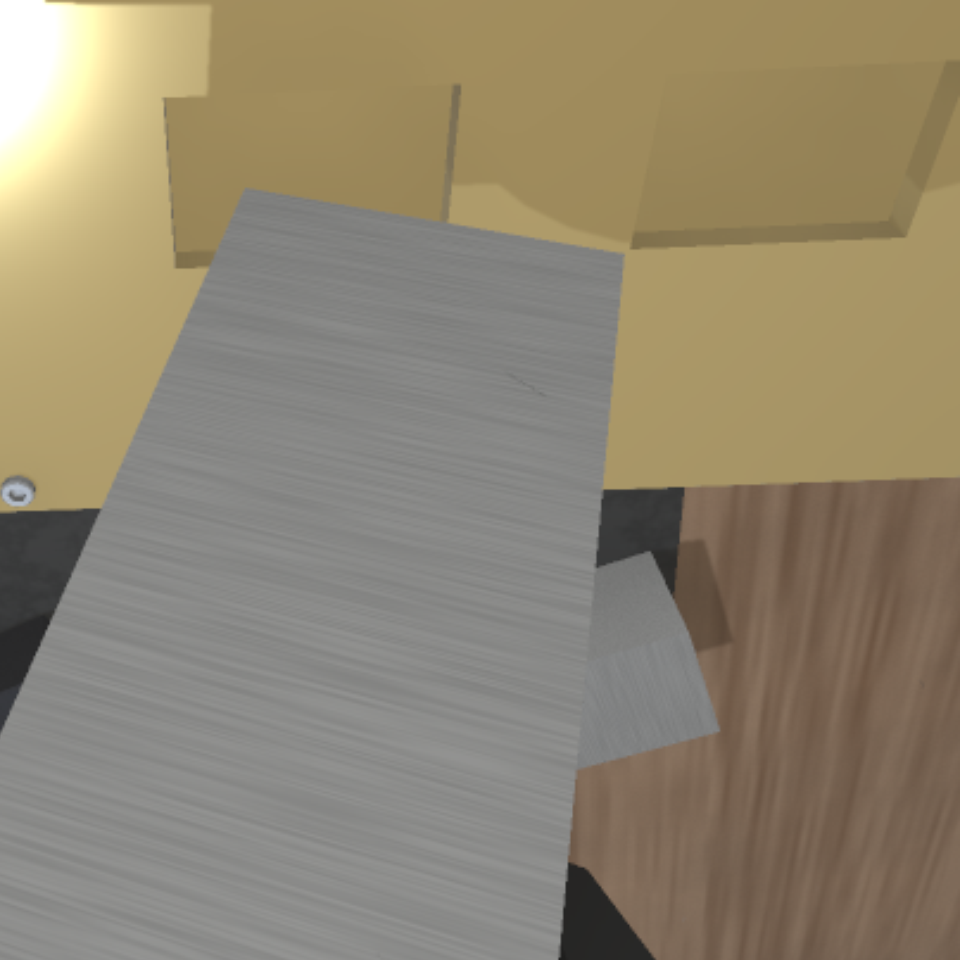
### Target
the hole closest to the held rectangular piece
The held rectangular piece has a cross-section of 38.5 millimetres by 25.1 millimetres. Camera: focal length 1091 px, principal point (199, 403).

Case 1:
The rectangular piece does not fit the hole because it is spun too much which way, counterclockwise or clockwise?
clockwise

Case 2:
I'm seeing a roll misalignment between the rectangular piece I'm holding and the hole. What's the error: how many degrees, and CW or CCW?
3° CW

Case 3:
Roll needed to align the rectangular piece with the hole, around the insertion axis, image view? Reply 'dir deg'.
ccw 3

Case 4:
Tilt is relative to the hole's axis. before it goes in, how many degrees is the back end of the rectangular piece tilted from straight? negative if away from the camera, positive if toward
-8°

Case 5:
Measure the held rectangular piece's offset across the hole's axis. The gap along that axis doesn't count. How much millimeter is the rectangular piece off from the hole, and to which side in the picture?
8 mm to the right

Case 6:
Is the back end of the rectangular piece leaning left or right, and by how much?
Left, 21°

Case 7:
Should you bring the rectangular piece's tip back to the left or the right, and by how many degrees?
The left, 21°

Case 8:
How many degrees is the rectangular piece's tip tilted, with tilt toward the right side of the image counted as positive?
21°
